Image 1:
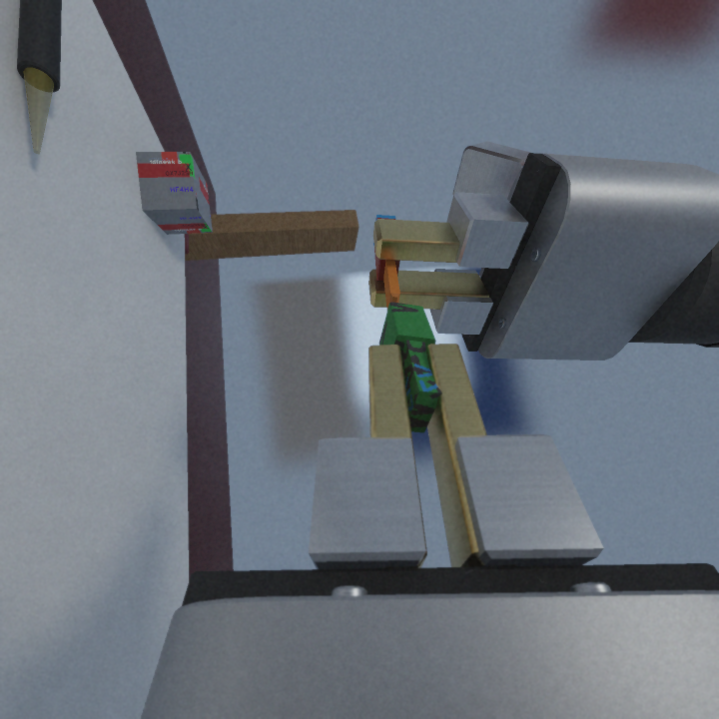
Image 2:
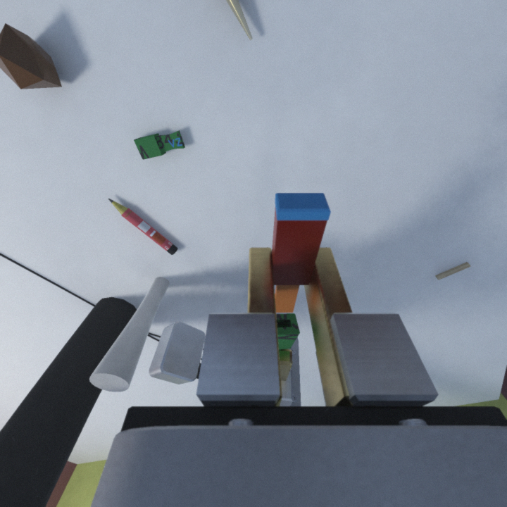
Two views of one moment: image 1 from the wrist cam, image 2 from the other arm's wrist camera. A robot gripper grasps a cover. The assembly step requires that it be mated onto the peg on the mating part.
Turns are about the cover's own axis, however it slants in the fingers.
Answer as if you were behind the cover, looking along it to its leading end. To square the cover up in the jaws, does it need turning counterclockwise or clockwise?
Counterclockwise
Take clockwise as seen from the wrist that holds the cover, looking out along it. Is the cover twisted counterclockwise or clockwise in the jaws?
Clockwise
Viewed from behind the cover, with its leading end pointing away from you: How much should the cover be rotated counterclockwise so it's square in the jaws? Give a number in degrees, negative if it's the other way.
11.4
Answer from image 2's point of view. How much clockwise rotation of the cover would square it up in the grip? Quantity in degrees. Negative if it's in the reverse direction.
11.4
